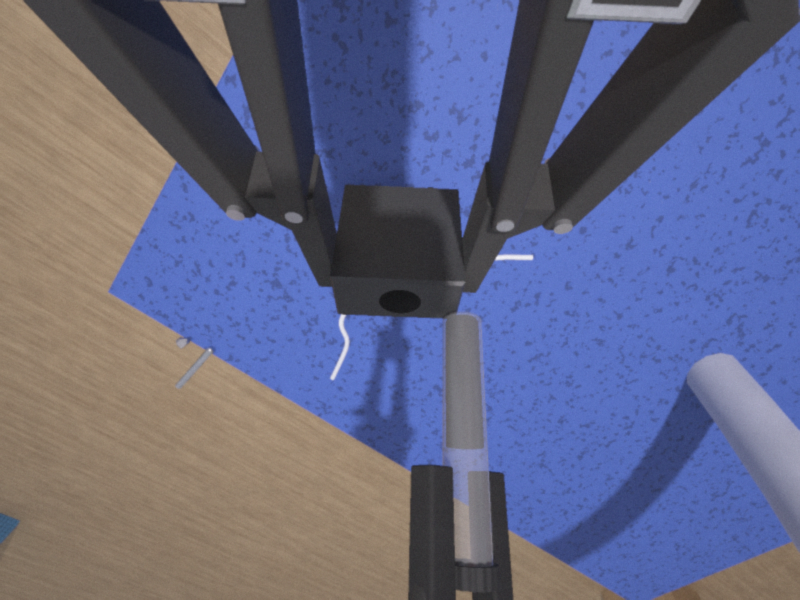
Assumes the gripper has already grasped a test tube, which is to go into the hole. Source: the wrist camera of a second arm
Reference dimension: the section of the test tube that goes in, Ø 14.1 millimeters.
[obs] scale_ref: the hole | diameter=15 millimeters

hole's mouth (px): (399, 302)
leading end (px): (461, 318)
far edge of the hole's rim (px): (401, 313)
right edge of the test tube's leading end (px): (479, 318)
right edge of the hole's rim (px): (421, 301)
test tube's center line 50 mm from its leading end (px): (465, 464)
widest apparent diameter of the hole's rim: 42 px
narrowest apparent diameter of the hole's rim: 23 px
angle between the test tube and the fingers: 1°
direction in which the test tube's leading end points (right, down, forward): [0.05, -0.90, 0.44]
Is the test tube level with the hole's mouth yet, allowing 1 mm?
yes
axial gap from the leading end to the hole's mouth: 0.9 mm
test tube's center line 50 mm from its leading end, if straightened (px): (470, 462)
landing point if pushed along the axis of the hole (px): (461, 316)
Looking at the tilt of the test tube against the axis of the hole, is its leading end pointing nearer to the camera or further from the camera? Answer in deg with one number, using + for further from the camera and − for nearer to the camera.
-7
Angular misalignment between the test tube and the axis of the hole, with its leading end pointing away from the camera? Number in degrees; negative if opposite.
-7
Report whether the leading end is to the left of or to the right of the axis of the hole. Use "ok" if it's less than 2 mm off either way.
right
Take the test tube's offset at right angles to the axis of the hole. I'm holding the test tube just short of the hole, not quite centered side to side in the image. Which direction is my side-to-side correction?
Leftward.
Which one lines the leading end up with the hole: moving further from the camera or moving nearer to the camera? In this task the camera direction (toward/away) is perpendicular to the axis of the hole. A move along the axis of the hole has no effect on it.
nearer
